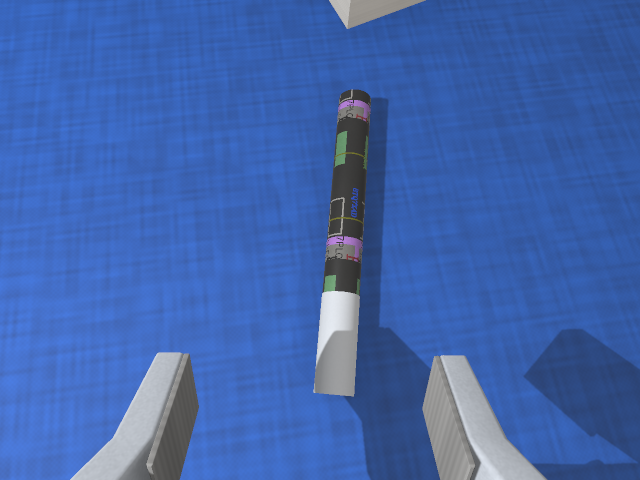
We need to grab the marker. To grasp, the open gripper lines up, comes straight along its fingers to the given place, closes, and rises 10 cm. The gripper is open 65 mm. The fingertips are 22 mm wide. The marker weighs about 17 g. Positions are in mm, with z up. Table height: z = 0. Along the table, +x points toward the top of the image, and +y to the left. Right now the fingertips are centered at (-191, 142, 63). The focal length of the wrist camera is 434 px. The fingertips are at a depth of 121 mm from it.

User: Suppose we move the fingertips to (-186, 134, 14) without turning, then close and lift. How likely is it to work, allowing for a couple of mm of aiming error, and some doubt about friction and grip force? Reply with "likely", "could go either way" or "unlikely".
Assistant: likely

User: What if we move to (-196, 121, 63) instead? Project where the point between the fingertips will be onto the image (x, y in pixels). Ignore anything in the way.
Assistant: (388, 401)

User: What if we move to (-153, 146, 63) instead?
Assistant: (298, 251)
